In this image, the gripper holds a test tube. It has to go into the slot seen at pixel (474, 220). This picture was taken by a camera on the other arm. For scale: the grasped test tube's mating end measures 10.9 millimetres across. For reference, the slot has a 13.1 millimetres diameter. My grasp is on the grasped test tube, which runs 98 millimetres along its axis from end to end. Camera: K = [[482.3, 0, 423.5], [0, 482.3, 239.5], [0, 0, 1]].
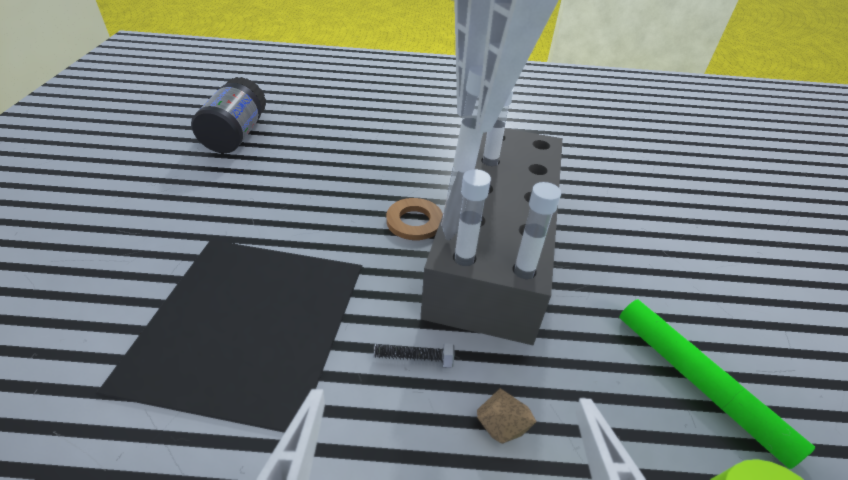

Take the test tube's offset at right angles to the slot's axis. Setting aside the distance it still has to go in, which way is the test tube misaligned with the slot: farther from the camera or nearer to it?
Nearer
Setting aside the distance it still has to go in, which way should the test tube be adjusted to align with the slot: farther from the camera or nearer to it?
Farther
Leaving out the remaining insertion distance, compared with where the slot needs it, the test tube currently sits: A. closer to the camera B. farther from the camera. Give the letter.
A
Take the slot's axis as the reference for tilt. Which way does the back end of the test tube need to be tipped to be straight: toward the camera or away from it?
The back end needs to be tipped toward the camera.
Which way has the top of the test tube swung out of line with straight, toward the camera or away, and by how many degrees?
Away from the camera, 3°
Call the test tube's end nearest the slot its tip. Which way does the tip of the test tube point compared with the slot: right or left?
Left
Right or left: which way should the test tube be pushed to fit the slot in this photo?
It should be pushed to the right.
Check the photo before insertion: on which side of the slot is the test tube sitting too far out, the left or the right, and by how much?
The left, 14 mm
